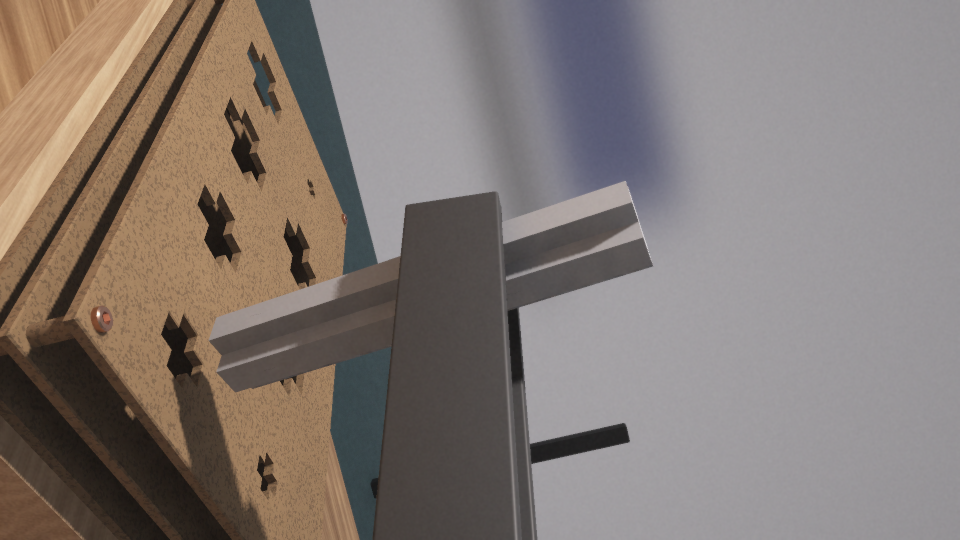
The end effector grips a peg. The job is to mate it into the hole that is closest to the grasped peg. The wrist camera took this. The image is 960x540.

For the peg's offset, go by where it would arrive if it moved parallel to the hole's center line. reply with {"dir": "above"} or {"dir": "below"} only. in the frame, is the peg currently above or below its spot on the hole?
{"dir": "below"}
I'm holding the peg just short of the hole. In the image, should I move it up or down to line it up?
up
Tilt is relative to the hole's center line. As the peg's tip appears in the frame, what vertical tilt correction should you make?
Tip tilted up
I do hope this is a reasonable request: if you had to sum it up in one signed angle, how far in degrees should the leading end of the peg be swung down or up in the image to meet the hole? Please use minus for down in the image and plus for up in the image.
+4°
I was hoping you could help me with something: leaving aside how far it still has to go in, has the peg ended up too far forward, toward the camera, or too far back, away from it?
forward
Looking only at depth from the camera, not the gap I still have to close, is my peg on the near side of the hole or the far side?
It's on the near side.
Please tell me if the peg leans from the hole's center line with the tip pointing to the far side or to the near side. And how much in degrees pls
Far side, 9°
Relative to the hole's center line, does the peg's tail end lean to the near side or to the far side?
Near side
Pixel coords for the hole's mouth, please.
(183, 350)
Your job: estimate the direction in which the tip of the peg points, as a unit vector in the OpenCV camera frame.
[-0.93, 0.30, 0.22]
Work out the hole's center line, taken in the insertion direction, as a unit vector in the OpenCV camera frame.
[-0.97, 0.23, 0.07]
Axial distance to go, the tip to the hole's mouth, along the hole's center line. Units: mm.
14 mm
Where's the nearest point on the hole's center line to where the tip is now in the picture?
(235, 337)
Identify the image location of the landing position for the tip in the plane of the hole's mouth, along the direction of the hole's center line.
(182, 366)
